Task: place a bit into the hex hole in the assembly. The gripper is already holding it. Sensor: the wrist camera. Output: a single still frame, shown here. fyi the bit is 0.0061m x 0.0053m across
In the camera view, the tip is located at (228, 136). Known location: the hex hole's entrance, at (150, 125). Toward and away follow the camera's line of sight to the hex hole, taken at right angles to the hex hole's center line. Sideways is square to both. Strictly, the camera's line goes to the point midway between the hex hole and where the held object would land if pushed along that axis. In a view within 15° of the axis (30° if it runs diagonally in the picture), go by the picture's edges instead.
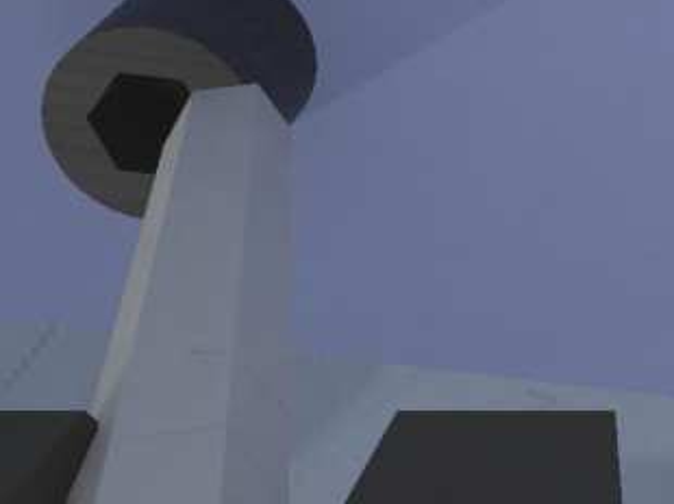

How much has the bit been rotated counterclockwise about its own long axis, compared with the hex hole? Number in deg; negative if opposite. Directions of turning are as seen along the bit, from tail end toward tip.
7.7
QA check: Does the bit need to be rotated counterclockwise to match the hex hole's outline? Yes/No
No
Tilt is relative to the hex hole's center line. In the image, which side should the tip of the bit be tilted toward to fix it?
Right
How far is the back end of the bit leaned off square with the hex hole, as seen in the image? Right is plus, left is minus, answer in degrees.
6.0°
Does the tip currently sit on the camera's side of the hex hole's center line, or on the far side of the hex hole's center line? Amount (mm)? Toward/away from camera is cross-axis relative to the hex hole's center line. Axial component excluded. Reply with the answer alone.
Camera's side, 5 mm
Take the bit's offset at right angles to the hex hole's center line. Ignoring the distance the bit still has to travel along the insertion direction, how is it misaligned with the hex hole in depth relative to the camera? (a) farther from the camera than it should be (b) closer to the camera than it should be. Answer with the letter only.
b
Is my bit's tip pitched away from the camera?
Yes.
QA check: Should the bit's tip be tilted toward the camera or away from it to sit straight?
The tip should be tilted 26.2° toward the camera.
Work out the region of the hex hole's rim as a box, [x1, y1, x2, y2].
[90, 73, 210, 177]
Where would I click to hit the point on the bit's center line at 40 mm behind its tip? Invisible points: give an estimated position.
(192, 393)
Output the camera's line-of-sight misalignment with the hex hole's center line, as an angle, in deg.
37.1 deg
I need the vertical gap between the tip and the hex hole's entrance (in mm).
3 mm
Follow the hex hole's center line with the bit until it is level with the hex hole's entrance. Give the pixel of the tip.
(252, 108)
